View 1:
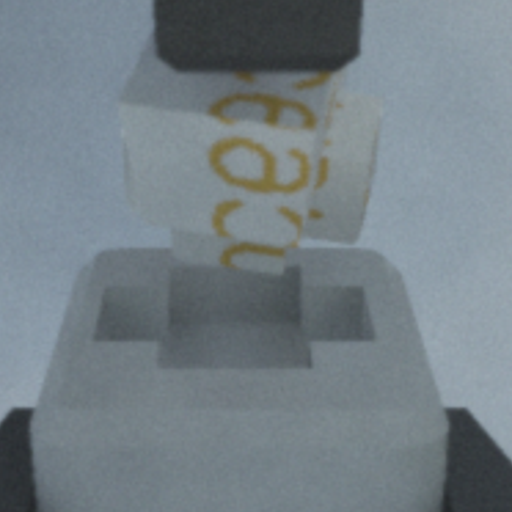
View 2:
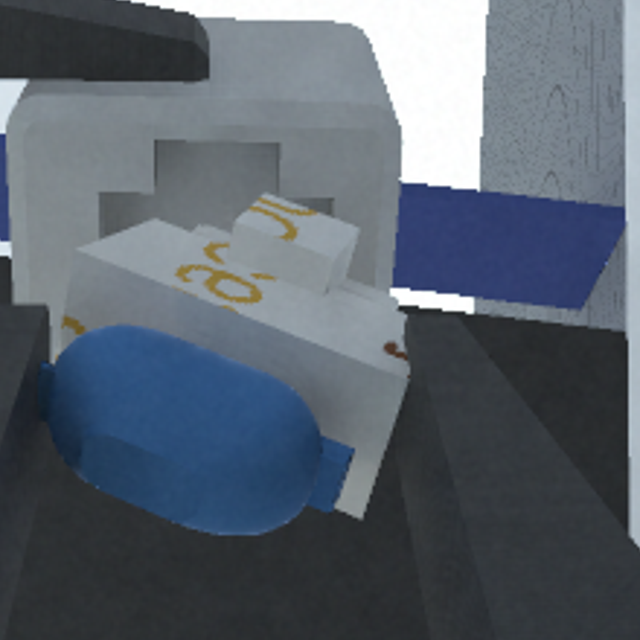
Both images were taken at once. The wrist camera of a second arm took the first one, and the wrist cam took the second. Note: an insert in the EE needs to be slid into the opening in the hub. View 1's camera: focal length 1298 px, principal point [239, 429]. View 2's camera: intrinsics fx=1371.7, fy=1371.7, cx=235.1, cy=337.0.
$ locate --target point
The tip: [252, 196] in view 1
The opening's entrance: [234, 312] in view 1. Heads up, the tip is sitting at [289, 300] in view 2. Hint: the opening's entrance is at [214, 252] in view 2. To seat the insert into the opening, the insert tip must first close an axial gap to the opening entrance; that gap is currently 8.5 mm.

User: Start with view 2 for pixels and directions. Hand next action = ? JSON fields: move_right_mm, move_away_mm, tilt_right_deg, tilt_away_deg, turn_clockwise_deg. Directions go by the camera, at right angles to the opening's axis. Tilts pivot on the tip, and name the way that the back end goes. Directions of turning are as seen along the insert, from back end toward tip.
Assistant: {"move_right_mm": -7.8, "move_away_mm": -2.0, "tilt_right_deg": 21, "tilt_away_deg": 0, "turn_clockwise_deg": -12}
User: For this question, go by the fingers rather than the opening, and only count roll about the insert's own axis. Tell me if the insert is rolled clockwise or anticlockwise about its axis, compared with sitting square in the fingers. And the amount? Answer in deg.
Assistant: clockwise, 12°
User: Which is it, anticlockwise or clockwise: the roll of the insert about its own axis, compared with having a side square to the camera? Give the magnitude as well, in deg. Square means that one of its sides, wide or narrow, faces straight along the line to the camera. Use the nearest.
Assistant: anticlockwise, 22°
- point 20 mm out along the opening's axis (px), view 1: [234, 91]
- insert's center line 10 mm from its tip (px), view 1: [255, 105]
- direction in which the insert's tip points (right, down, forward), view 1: [-0.02, 0.67, 0.74]
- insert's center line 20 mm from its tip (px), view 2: [216, 387]
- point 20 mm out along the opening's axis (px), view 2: [210, 332]
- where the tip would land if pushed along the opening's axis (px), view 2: [287, 269]
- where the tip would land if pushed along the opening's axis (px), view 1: [251, 281]
